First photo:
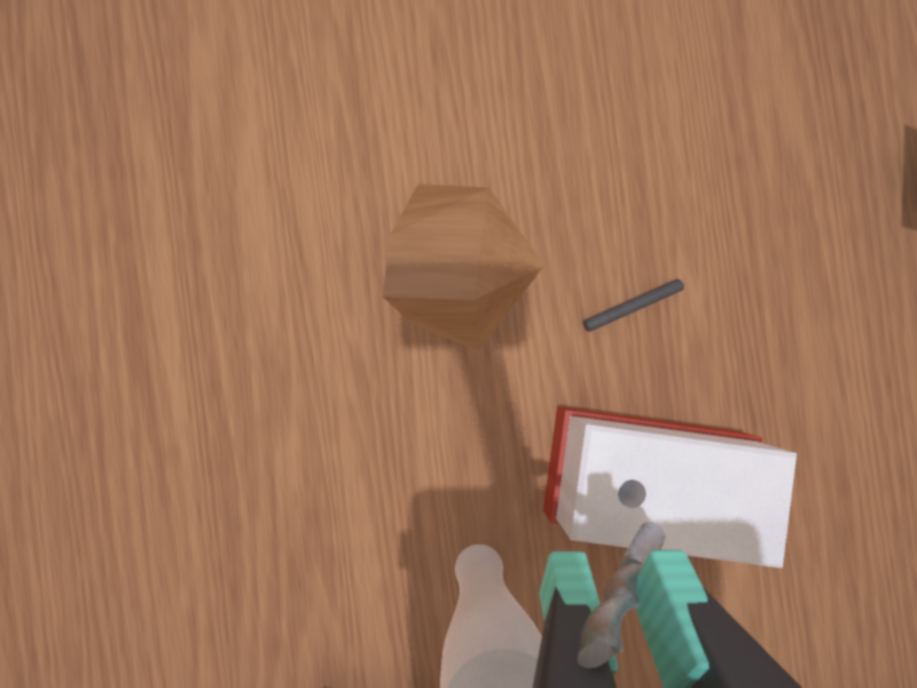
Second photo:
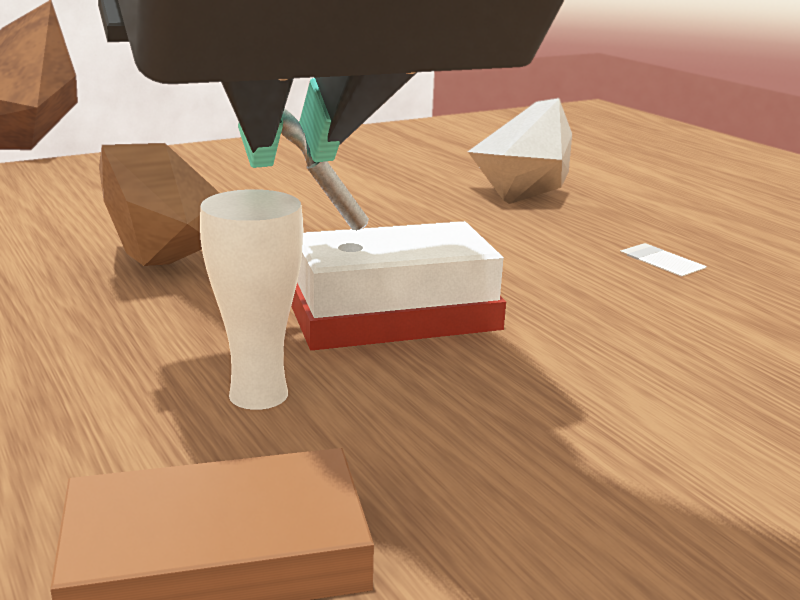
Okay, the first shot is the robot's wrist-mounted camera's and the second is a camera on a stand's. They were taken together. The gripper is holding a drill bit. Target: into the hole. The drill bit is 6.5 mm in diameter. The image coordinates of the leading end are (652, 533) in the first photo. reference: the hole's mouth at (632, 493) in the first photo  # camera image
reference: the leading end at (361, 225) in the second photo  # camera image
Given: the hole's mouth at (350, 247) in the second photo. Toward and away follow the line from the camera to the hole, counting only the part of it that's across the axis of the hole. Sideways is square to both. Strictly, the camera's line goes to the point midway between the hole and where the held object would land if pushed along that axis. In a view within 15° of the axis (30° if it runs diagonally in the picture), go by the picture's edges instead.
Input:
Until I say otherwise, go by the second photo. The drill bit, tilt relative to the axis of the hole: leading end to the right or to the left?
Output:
Right

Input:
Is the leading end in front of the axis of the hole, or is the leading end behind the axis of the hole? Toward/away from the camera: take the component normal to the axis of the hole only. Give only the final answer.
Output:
In front

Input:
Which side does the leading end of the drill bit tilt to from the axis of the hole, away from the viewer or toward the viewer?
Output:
Away

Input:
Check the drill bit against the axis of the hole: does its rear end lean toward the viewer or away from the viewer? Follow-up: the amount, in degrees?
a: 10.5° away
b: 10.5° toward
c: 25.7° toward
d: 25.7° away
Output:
b
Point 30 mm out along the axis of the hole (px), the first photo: (692, 539)
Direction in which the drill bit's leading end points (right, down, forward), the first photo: [0.55, 0.08, 0.83]
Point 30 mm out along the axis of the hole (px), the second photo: (351, 161)
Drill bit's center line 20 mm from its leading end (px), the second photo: (327, 178)
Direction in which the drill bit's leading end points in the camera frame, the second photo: [0.51, 0.69, 0.51]
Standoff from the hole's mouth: 10.3 mm
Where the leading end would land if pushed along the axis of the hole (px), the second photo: (360, 254)
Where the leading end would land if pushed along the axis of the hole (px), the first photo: (634, 518)
